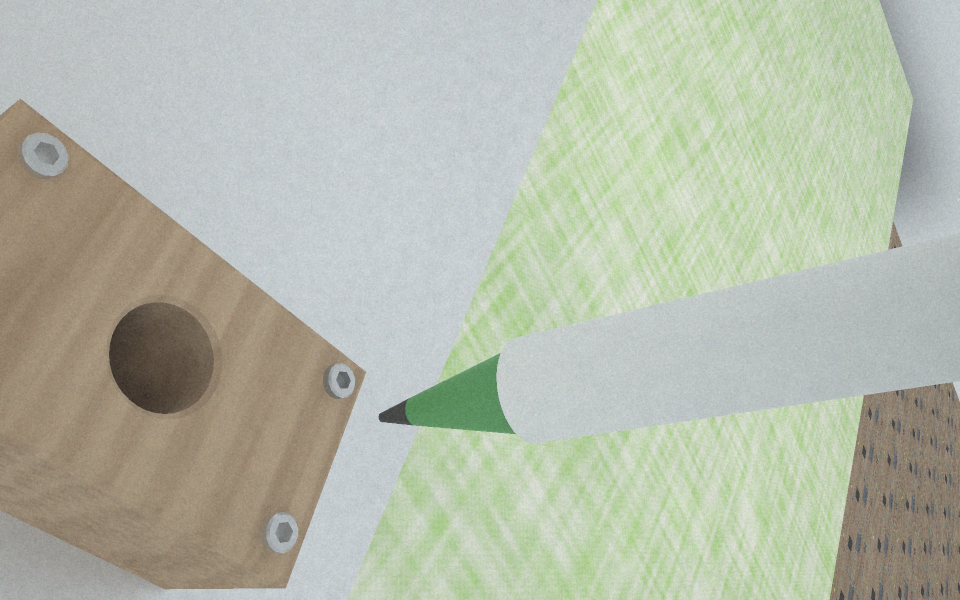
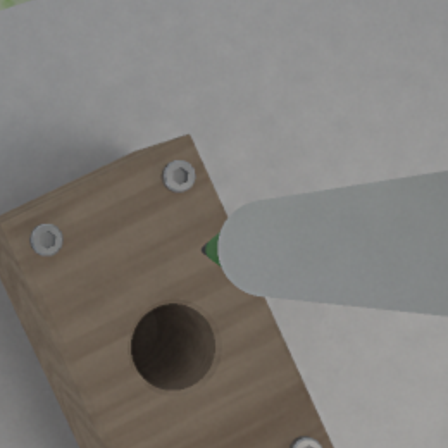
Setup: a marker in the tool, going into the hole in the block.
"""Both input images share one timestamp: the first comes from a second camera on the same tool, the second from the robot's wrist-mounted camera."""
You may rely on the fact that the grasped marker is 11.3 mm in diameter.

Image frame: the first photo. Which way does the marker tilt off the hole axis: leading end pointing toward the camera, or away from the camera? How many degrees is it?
Toward, 2.9°
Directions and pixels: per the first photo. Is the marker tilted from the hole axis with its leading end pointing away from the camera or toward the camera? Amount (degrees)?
Toward, 2.9°
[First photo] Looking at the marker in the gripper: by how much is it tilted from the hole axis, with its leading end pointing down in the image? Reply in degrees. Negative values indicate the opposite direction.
0.0
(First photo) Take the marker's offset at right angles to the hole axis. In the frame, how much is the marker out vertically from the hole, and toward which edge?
13.6 mm, toward the bottom edge
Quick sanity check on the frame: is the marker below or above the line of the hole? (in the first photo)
Below
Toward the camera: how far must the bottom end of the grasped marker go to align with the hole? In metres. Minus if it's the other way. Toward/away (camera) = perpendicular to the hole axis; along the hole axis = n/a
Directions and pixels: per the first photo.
0.0102
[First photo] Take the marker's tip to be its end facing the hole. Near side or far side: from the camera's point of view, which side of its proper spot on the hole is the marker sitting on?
Far side
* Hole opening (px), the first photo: [167, 356]
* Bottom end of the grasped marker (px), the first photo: [381, 417]
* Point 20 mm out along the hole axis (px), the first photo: [262, 326]
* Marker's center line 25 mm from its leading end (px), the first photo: [559, 383]
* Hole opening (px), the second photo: [174, 347]
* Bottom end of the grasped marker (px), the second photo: [204, 249]
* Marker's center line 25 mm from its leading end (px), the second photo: [279, 248]
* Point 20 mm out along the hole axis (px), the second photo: [222, 363]
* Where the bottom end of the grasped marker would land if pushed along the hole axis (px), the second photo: [148, 248]
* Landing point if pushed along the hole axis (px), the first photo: [256, 440]
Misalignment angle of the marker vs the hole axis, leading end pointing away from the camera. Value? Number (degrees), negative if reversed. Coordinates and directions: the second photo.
2.8
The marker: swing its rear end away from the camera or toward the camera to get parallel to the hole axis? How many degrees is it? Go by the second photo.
Away, 2.8°
